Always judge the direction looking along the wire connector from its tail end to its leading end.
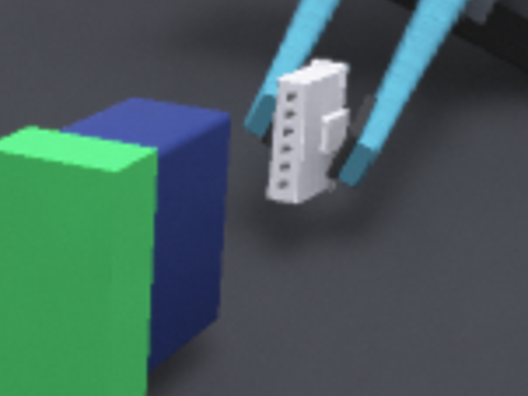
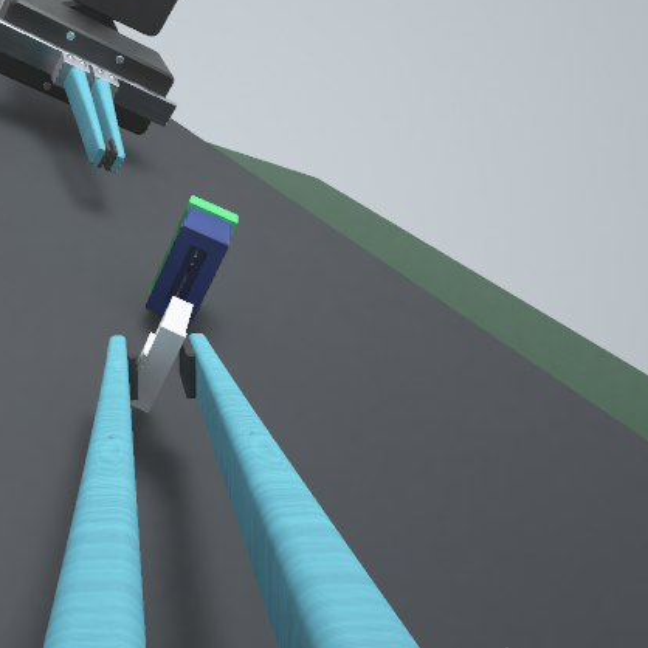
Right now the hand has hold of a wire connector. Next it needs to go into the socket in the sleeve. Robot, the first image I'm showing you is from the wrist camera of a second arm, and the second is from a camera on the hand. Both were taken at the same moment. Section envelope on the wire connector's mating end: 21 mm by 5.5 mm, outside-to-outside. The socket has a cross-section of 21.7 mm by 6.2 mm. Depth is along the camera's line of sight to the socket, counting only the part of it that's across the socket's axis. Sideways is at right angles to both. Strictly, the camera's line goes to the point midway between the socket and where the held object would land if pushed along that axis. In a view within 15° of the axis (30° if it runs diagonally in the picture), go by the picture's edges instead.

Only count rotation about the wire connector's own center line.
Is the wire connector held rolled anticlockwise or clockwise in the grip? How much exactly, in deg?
23° clockwise
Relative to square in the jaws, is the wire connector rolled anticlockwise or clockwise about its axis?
Clockwise
